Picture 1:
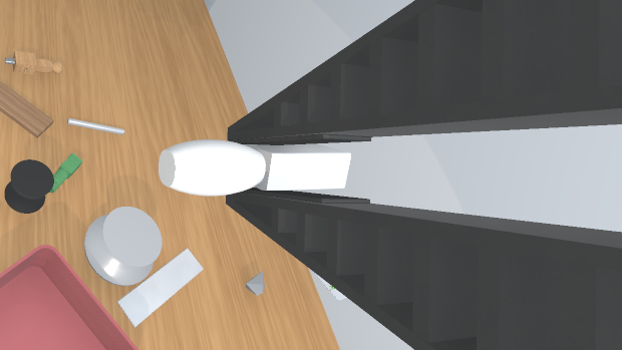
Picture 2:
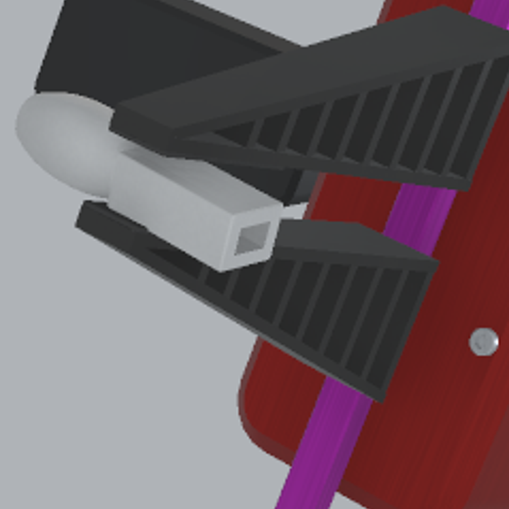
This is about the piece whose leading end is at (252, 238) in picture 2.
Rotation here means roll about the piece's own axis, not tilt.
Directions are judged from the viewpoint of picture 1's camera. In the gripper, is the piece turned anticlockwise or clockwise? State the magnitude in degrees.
Clockwise, 14 degrees
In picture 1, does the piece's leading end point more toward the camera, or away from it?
Away
